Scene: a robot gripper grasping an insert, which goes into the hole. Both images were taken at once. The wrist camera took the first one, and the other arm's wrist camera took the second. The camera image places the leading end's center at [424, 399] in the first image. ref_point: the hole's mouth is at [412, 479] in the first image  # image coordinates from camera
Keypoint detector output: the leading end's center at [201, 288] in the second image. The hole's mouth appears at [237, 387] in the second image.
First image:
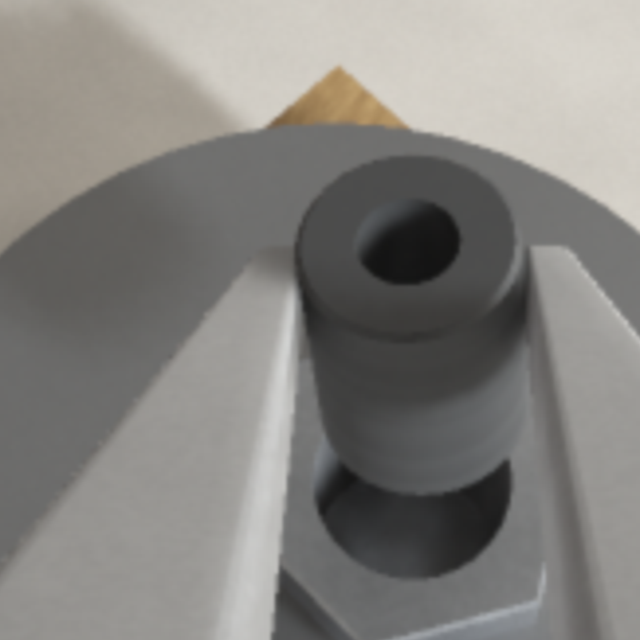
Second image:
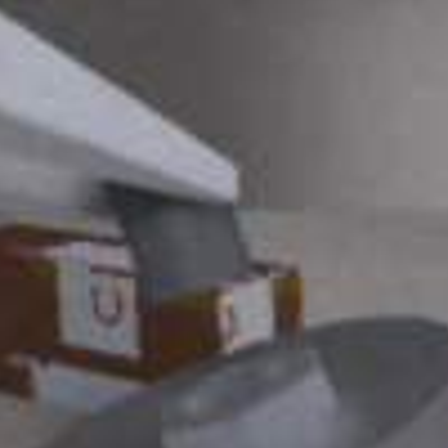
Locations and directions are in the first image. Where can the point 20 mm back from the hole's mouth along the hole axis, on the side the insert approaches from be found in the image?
[422, 388]
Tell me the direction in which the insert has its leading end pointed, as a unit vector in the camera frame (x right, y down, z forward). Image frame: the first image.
[0.06, 0.72, 0.69]
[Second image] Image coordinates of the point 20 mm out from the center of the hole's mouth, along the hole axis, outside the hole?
[183, 263]
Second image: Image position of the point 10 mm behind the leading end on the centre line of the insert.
[178, 222]
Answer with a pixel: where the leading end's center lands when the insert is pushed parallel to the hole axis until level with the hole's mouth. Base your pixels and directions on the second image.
[242, 384]
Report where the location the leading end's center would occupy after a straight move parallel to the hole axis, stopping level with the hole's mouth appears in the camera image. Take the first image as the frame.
[416, 469]
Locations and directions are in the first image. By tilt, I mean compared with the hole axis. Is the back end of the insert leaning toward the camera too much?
No
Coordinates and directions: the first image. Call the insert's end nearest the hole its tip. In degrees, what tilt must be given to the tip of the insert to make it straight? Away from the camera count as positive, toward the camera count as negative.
+10°
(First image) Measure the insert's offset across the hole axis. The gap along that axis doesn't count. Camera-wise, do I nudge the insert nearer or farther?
nearer
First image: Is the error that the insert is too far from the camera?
Yes
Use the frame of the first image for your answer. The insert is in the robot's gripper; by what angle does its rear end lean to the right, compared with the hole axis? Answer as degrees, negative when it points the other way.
-7
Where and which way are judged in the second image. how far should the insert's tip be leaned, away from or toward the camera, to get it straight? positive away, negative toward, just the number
+11°
